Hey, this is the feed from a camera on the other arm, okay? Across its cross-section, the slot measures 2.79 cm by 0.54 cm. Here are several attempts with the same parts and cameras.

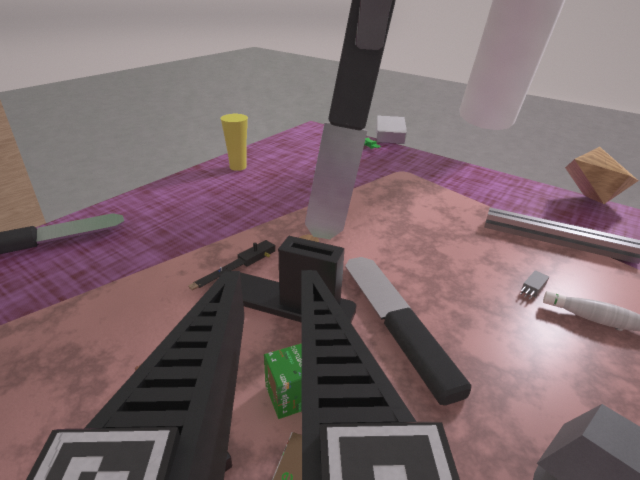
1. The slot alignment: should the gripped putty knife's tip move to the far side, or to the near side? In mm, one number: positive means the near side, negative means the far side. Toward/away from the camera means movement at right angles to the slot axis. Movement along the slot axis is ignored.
-3.5
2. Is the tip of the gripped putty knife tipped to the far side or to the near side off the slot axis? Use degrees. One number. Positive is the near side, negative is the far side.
8
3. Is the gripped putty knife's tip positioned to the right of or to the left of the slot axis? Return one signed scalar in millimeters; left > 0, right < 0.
-6.3
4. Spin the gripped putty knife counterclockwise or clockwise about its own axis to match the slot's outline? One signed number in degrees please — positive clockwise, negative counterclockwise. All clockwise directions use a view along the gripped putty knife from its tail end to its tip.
20
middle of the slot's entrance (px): [311, 248]

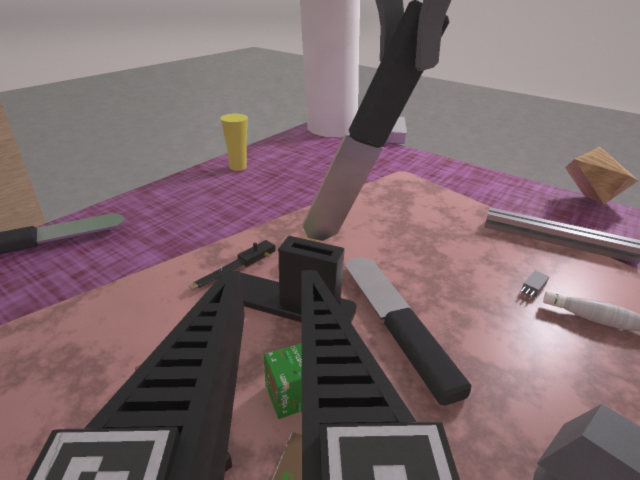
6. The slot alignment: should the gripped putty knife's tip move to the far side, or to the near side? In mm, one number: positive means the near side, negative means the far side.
-1.4
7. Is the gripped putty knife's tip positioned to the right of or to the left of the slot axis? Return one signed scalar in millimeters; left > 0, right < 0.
-2.2
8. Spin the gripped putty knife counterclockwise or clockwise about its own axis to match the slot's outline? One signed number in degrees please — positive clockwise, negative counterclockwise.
35
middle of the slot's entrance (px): [311, 248]

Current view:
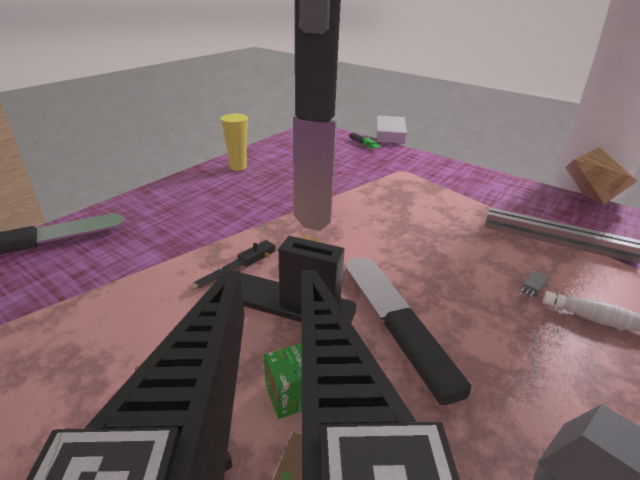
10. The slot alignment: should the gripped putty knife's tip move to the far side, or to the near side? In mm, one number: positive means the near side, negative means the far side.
0.0
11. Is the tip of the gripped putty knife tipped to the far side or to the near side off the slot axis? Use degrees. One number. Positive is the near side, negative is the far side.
0
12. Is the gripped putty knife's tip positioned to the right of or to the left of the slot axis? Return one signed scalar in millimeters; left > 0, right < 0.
0.0
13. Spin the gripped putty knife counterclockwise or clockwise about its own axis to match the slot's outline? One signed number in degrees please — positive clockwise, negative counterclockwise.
0
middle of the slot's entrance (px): [311, 248]

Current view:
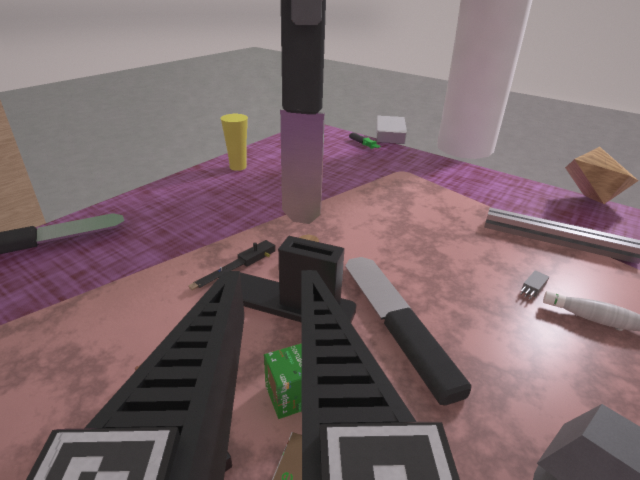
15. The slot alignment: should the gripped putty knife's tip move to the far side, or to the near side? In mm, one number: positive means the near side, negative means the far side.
1.9
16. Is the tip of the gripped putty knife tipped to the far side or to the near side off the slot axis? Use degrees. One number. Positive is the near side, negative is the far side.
0
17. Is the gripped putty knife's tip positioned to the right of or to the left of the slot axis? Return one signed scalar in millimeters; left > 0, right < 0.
6.9
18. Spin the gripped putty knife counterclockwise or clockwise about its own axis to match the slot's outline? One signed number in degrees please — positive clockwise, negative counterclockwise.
7
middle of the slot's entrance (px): [311, 248]

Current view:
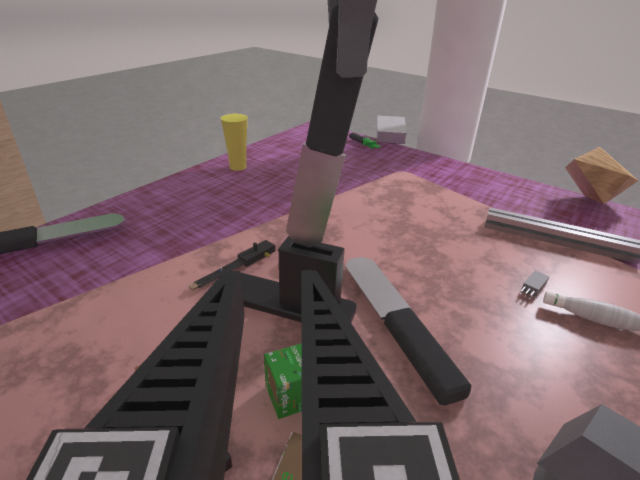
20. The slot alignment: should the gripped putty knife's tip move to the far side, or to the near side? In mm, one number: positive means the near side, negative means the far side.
2.4
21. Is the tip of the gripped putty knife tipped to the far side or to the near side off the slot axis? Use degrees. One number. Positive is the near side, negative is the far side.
-7
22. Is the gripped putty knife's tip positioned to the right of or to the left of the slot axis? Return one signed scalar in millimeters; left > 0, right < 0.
6.2
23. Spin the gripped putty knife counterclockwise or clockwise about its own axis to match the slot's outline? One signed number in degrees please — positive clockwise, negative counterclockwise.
8
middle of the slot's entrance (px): [311, 248]

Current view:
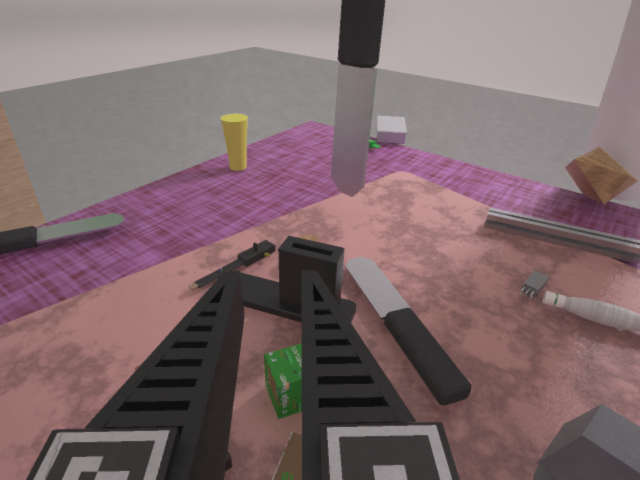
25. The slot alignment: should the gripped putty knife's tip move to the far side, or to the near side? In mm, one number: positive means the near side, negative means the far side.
-4.5
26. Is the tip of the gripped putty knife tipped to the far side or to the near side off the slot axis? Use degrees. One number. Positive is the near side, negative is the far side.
4
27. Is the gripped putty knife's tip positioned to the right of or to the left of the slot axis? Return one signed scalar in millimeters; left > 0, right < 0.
-19.9
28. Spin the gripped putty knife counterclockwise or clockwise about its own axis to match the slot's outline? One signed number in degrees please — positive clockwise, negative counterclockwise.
-27
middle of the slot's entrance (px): [311, 248]

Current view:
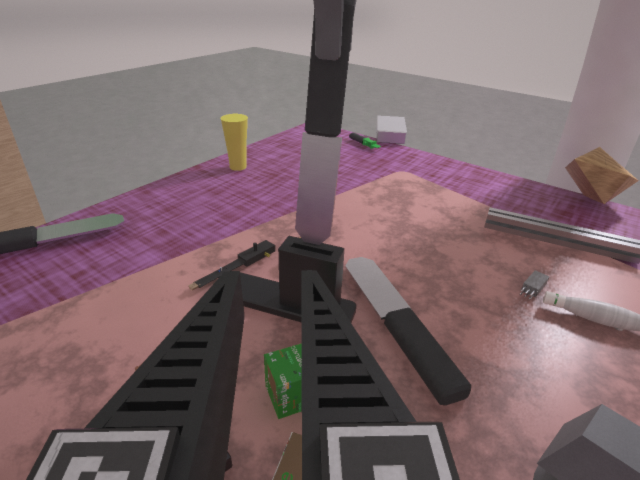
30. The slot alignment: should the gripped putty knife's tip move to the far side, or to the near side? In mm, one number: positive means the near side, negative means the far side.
5.2
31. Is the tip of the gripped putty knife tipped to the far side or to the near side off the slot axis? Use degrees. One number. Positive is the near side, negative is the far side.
11
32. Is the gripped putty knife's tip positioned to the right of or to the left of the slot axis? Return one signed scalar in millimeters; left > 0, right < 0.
-0.2
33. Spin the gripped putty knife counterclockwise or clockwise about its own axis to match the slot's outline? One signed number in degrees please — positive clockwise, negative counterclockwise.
0
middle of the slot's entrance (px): [311, 248]

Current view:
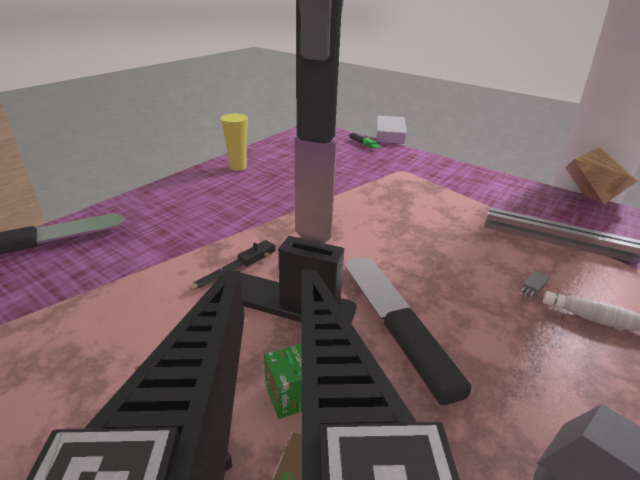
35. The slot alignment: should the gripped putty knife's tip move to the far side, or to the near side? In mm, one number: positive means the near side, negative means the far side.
1.1
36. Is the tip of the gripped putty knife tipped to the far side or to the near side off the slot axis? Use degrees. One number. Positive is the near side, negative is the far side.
0
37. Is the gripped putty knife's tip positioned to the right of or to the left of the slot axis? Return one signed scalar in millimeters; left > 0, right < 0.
-0.9
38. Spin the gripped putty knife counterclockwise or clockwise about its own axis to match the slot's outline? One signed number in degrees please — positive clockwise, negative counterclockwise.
0
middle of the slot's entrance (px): [311, 248]
